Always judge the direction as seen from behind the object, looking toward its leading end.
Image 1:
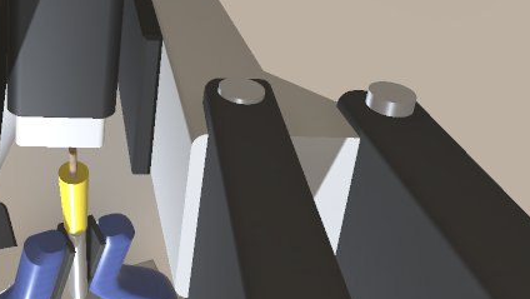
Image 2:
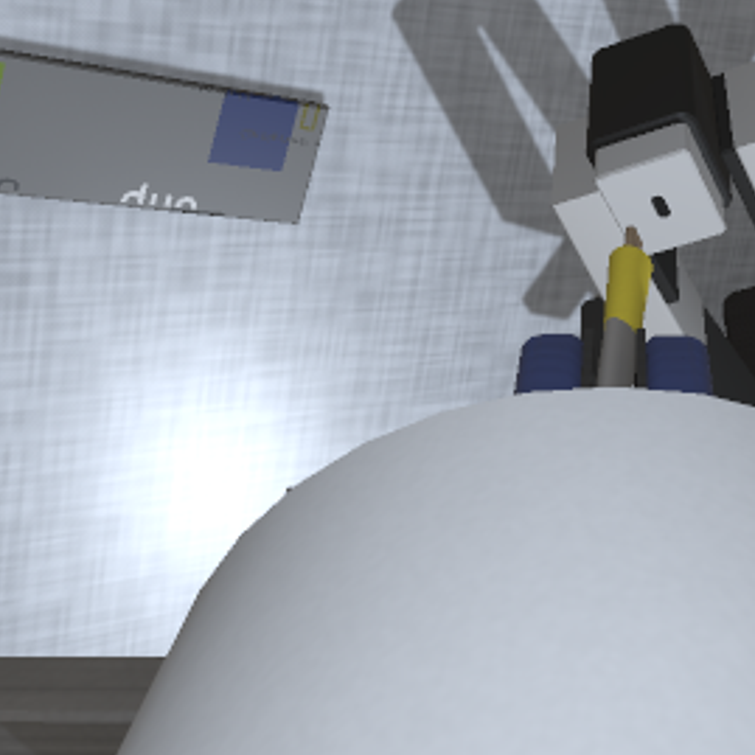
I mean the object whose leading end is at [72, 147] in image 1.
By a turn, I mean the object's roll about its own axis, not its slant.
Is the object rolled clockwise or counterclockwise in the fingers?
Counterclockwise
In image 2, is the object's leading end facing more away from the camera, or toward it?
Away
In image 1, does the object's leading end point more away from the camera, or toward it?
Toward
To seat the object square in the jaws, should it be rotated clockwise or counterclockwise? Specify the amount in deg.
Clockwise, 22 deg
